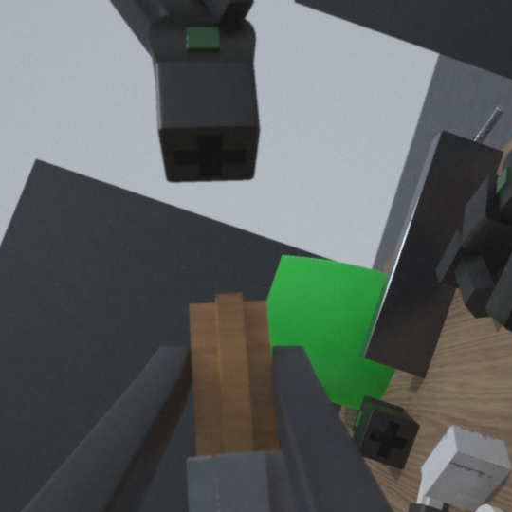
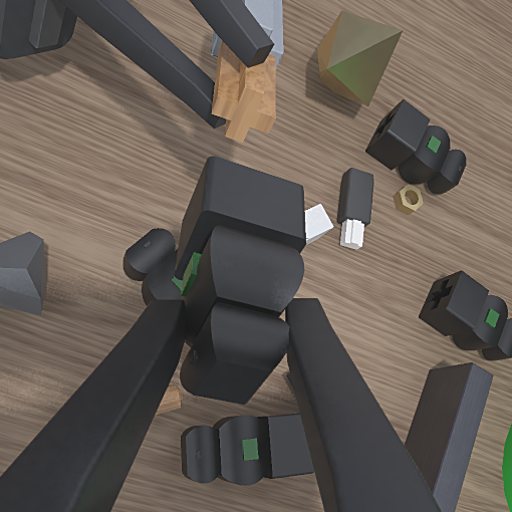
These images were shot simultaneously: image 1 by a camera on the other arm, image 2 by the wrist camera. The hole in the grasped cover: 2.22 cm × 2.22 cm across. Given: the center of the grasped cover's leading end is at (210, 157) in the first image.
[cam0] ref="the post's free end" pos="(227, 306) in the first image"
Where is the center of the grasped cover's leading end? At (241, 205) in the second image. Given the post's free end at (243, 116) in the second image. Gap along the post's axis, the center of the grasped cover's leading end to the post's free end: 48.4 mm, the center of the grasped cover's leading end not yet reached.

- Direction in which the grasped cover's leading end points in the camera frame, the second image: [-0.02, -0.78, 0.62]
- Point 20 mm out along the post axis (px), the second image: (241, 151)
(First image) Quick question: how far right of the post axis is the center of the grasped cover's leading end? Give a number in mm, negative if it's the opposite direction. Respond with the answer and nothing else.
-2.2
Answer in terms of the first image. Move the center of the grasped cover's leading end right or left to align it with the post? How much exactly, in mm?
2.2 mm right
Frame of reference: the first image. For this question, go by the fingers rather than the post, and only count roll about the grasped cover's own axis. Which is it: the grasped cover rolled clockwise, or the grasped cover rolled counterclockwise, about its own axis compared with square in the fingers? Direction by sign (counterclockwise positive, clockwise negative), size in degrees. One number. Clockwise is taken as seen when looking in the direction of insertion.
-23
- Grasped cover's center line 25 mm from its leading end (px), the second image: (237, 268)
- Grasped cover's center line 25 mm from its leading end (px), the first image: (205, 87)
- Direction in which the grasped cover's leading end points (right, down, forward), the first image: [0.09, 0.97, -0.23]
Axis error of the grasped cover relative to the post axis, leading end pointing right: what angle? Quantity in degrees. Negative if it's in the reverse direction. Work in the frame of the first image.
0
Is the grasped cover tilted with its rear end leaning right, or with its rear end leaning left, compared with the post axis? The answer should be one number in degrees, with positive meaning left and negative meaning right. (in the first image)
0
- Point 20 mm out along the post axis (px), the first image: (223, 241)
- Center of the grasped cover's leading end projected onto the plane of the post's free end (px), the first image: (219, 306)
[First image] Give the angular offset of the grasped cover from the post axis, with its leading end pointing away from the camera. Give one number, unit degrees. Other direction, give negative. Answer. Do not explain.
0
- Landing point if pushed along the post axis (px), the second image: (245, 110)
